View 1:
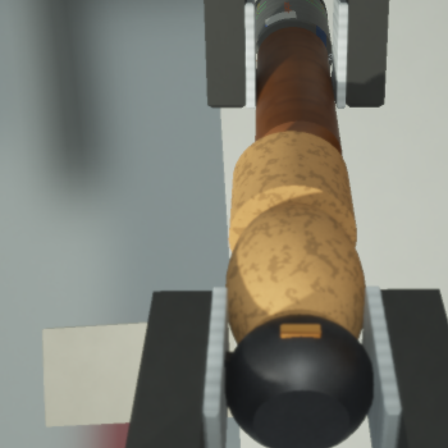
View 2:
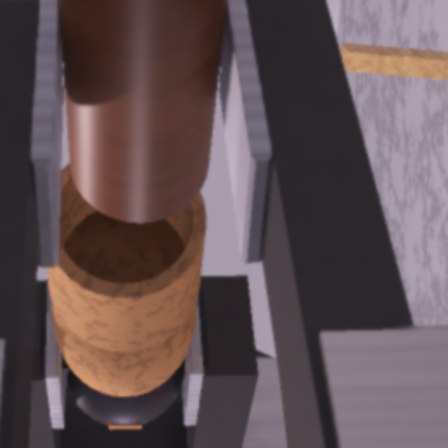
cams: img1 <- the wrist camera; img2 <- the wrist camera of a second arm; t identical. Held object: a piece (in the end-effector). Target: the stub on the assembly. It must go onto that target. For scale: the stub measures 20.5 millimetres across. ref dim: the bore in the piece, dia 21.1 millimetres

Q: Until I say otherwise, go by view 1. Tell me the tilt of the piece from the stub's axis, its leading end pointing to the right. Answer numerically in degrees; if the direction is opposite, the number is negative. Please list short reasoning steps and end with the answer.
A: Leading end at x=290, y=180
50 mm back along its center line: x=298, y=350
If it were straight, that would be at x=298, y=350
The difference has a component of 0.0 px to the left
At about 6.1 px/mm, that's 0.0 / 6.1 = 0.0 mm
Its rear end leans asin(0.0 / 50) = 0° that way
So: 0
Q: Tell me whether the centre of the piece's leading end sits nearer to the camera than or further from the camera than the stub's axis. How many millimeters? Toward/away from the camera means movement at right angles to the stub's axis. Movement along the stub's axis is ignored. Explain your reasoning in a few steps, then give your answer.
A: View 1: leading end at x=290, y=180, stub at x=298, y=164
View 2: leading end at x=124, y=215, stub at x=139, y=163
Let g be the gap along the axis, d the offset away from view 1's camera, and s the offset to the right in view 1
s ≈ -2.1 mm
In view 1 it looks 3.4 mm out along the axis: 0.54 g + 0.84 d + 0.01 s = 3.4
In view 2 it looks 7.7 mm out along the axis: 0.48 g - 0.88 d = 7.7
Solving: g = 10.8 mm, d = -2.9 mm
So: 2.9 mm nearer
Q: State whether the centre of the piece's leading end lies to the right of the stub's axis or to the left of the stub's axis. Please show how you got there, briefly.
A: Leading end at x=290, y=180, stub at x=298, y=164
Gap along the axis ≈ 10.7 mm
Pushed straight on, it lands at x=289, y=154
Its miss has a component of 9.1 px to the left
Scale that way ≈ 4.38 px/mm
Offset = 9.1 / 4.38 = 2.1 mm
So: Left
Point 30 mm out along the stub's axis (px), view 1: x=304, y=246
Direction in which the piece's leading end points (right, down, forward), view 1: [-0.02, -0.53, 0.85]
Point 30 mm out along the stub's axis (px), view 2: x=137, y=253
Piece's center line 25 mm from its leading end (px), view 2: x=124, y=285
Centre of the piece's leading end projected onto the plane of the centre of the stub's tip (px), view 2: x=124, y=180
